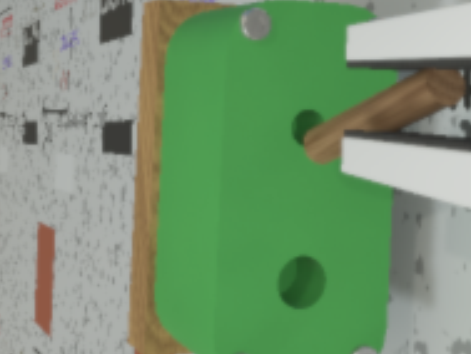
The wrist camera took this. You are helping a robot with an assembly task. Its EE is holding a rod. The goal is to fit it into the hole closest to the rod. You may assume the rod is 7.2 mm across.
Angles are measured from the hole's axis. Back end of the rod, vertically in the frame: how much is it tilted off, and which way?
17°, up
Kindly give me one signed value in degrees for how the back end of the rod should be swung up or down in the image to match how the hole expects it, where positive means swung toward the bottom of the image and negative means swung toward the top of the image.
+17°
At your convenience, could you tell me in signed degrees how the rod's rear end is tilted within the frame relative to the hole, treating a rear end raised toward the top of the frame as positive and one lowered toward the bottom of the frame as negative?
+17°
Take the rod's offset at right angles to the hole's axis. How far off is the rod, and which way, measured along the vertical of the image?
3.0 mm toward the bottom
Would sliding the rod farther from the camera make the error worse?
No
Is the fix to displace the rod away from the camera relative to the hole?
Yes
